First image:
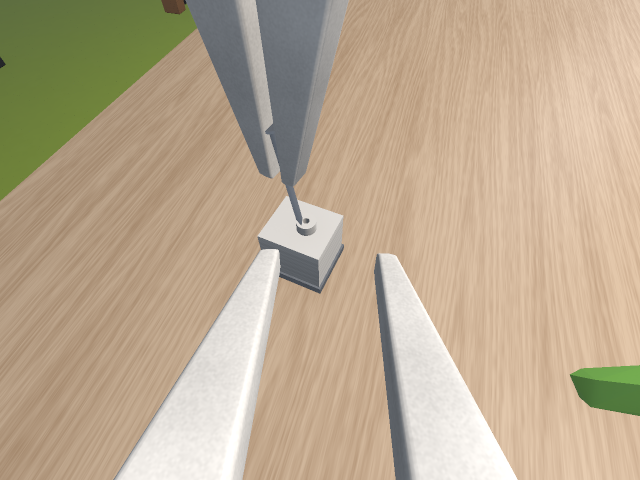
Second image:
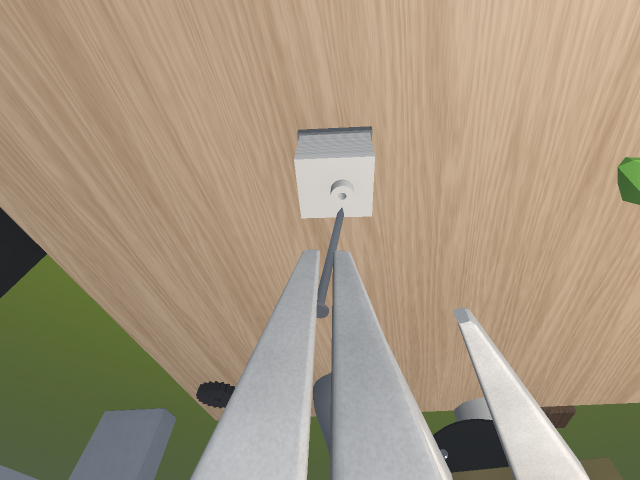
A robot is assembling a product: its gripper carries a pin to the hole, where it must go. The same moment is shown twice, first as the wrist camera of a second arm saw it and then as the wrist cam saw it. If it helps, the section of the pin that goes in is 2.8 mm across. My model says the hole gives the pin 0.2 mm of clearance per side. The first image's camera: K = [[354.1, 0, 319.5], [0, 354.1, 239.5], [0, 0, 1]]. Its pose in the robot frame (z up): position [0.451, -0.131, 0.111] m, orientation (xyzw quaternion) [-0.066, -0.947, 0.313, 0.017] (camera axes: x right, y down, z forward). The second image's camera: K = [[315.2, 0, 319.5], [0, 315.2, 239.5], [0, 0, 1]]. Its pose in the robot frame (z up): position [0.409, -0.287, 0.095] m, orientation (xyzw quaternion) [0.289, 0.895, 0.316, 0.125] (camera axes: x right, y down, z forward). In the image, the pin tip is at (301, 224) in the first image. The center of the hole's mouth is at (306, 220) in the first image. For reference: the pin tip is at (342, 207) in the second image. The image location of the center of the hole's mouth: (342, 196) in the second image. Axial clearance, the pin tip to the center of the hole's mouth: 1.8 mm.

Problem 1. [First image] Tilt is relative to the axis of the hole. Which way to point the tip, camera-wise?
Away from the camera.

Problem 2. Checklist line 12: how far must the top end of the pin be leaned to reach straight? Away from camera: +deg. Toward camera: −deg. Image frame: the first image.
-3°

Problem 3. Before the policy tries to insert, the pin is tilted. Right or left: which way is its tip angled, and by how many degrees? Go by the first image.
Right, 8 degrees

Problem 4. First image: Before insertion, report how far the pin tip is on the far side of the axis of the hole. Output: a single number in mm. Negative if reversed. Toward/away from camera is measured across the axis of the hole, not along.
-3.6

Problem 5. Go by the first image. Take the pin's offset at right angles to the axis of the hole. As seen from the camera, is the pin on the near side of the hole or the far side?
near
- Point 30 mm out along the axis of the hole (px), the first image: (302, 170)
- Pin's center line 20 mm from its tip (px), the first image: (291, 191)
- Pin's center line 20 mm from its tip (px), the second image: (334, 241)
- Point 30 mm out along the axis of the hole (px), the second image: (343, 246)
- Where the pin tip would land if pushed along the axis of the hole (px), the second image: (342, 205)
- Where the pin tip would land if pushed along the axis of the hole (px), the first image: (301, 227)

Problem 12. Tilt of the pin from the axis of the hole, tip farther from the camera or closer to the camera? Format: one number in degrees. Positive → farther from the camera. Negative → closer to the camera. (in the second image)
-2

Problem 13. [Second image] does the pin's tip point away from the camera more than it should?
no
